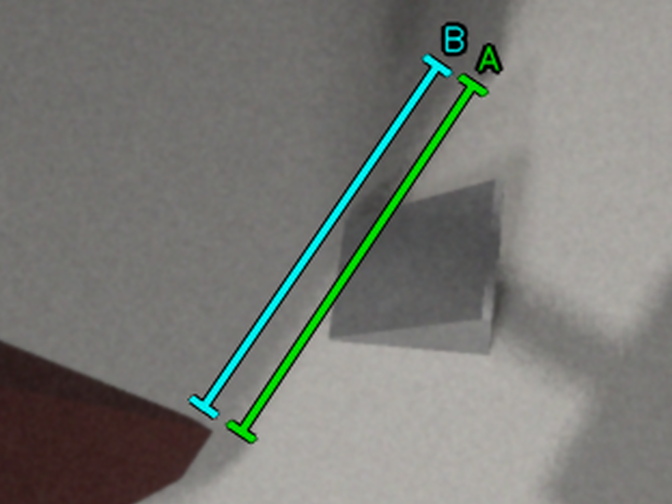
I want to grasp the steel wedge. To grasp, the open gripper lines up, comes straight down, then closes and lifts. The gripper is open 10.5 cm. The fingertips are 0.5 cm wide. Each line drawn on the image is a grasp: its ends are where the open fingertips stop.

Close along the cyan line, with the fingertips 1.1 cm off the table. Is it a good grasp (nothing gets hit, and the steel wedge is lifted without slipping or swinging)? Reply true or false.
false
